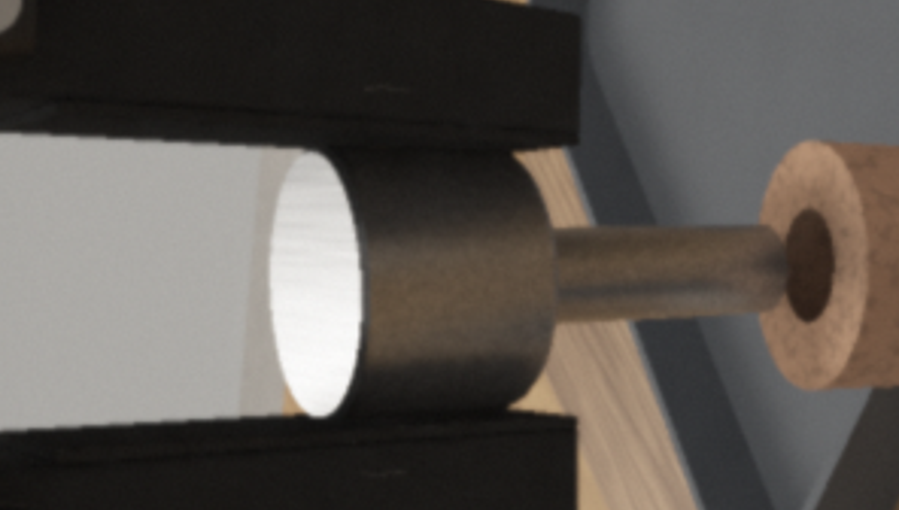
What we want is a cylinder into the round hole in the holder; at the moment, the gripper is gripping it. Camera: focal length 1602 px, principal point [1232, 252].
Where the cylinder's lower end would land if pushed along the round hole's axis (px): [786, 268]
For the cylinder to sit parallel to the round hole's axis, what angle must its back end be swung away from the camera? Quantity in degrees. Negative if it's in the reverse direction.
6
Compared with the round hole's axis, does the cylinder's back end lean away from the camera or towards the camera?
Towards
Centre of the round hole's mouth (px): [808, 265]
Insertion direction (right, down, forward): [0.76, 0.01, 0.65]
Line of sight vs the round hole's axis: 64 deg
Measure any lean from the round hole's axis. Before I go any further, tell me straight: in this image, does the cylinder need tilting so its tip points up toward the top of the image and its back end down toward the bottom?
No
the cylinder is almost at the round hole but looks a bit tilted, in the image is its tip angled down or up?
its tip is angled up.
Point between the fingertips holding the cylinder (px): [524, 280]
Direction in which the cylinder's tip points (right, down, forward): [0.68, -0.02, 0.73]
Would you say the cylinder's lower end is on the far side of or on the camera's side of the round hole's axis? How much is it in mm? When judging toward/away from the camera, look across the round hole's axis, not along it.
Far side, 4.2 mm
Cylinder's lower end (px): [763, 268]
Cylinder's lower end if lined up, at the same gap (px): [785, 265]
